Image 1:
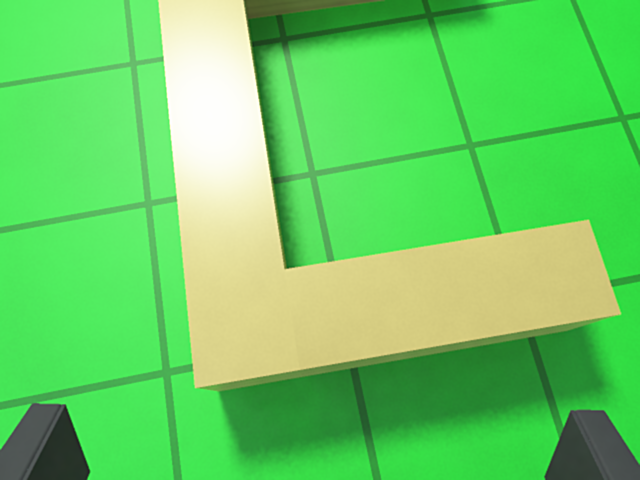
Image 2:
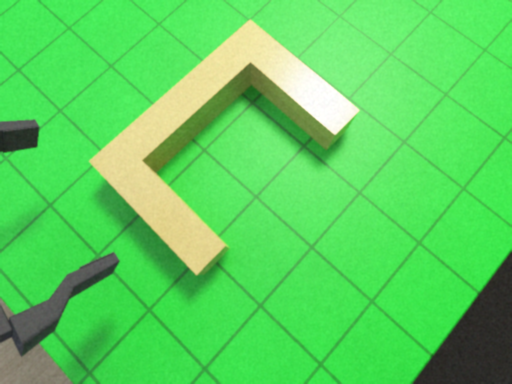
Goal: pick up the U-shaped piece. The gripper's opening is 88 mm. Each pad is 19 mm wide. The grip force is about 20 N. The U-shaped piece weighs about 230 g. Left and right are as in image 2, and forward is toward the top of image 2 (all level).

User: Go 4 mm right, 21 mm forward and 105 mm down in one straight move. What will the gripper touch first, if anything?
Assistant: The table
